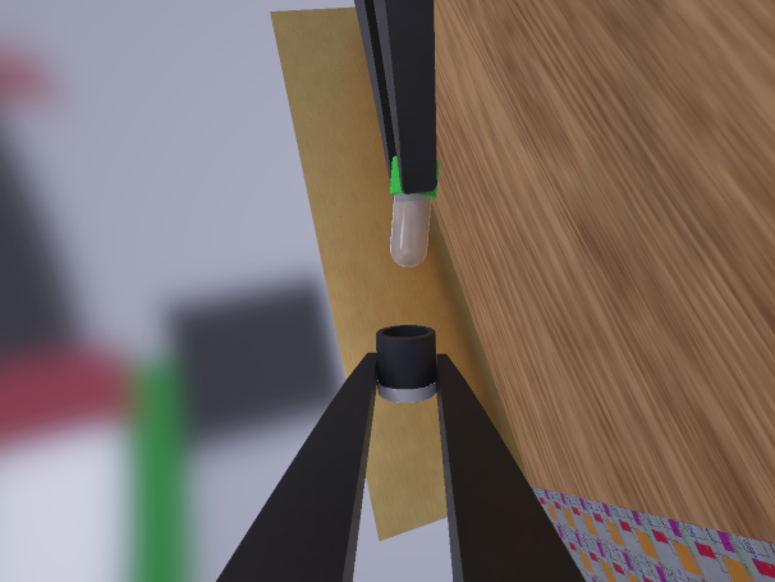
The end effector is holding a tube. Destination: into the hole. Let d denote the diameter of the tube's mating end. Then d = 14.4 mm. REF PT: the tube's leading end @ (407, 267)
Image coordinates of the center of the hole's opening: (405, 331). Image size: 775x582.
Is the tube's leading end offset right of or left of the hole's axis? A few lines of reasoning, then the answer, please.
Tip at (407, 267), hole at (405, 331)
Gap along the axis ≈ 24.9 mm
Pushed straight in, it lands at (408, 330)
Its miss has a component of 3.0 px right
Scale that way ≈ 2.55 px/mm
Offset = 3.0 / 2.55 = 1.2 mm
Answer: right
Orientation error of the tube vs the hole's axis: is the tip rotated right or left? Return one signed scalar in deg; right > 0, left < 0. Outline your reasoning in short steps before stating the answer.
Tip at (407, 267)
20 mm back along its center line: (411, 215)
If it were straight, that would be at (405, 214)
The difference has a component of 5.6 px right
At about 2.61 px/mm, that's 5.6 / 2.61 = 2.1 mm
Its tail end leans asin(2.1 / 20) = 6° that way, so its tip points left
Answer: -6
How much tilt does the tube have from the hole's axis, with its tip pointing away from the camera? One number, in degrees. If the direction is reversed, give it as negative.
-1
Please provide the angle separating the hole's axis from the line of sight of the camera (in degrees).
76
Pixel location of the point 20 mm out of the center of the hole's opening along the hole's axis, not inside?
(404, 280)
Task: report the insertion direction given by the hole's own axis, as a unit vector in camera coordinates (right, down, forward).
[0.02, 0.99, 0.10]
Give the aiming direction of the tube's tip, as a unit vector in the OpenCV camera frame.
[-0.08, 0.99, 0.08]
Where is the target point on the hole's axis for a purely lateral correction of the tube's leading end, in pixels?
(404, 267)
